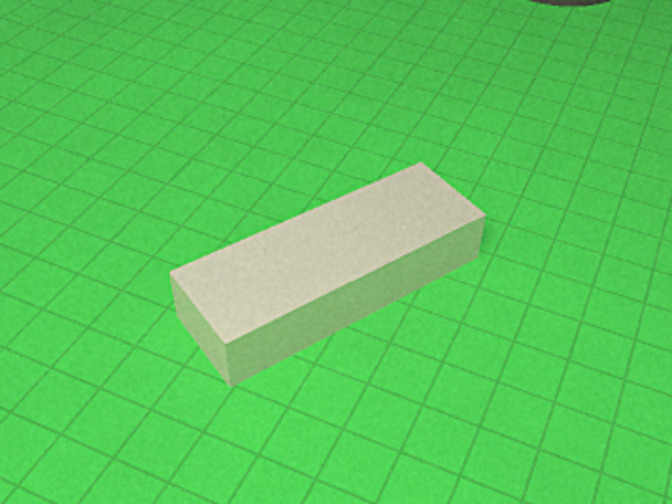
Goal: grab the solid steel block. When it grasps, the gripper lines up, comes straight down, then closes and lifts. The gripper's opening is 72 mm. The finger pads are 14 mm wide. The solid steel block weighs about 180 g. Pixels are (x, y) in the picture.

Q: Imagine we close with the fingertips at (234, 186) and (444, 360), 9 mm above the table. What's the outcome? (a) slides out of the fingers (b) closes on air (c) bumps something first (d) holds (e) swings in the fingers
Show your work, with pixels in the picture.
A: Way in: clear.
The fingers overlap it by 5 mm from their tips.
Width at the pads: 24 mm
Once gripped, the pads press on it about 5° from head-on.
Weight: about 180 g
Center of mass: (334, 264), 2 mm horizontally from the middle of where it's gripped
The pads can hold that.
Answer: d
